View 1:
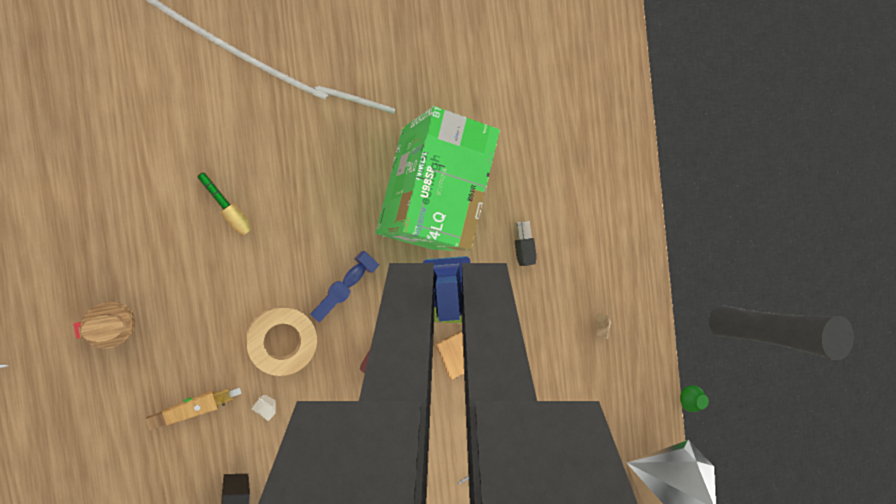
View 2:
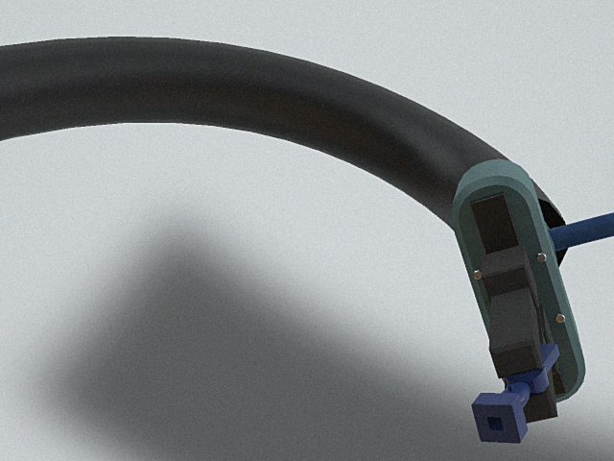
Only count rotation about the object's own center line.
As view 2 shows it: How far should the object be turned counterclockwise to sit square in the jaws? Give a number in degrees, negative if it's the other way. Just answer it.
+4
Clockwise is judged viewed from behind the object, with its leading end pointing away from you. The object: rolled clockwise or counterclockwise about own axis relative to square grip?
counterclockwise
